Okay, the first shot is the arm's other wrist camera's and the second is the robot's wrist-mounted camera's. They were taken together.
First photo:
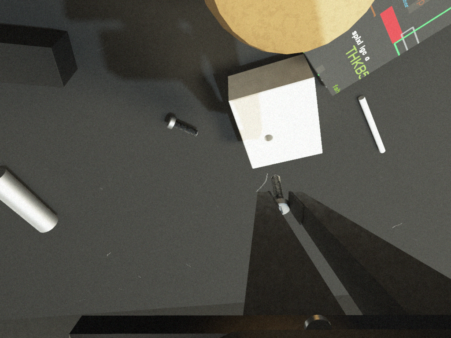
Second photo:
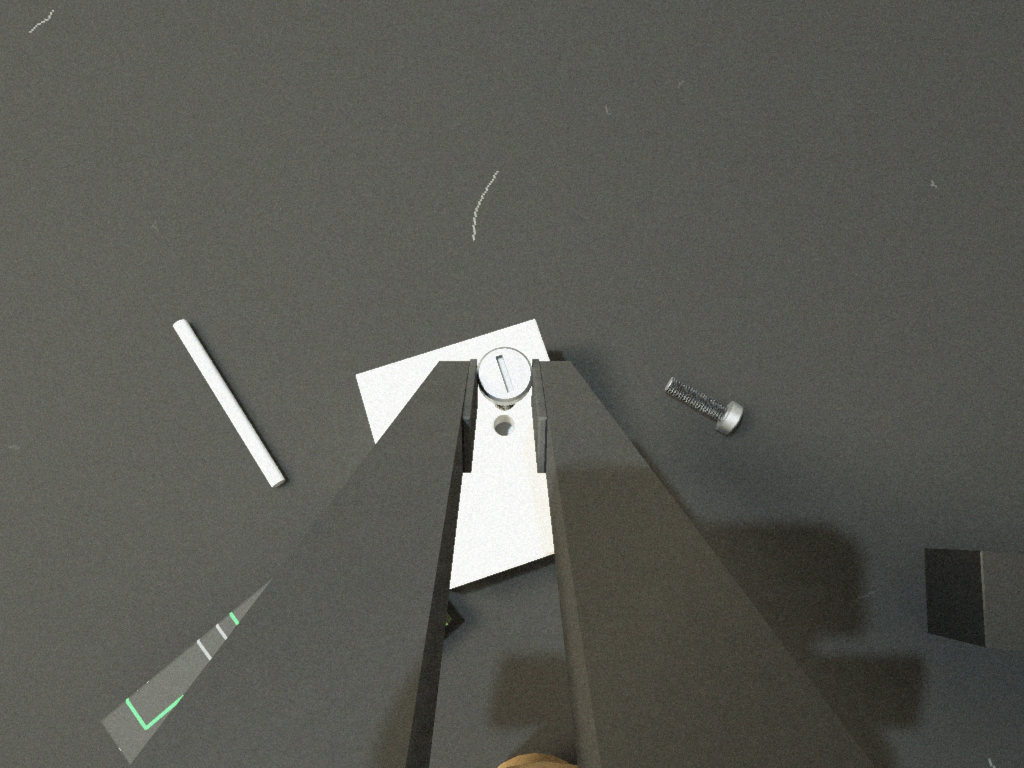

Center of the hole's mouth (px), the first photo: (268, 138)
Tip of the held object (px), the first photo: (275, 177)
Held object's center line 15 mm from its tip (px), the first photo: (278, 195)
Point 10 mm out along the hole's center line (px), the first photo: (269, 146)
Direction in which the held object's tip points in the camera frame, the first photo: [0.00, -0.71, 0.70]
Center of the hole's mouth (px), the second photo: (504, 424)
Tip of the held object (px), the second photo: (504, 399)
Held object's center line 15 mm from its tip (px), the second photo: (504, 385)
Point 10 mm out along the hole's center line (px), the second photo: (504, 419)
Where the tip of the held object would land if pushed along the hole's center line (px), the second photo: (504, 425)
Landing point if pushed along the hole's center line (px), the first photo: (268, 138)
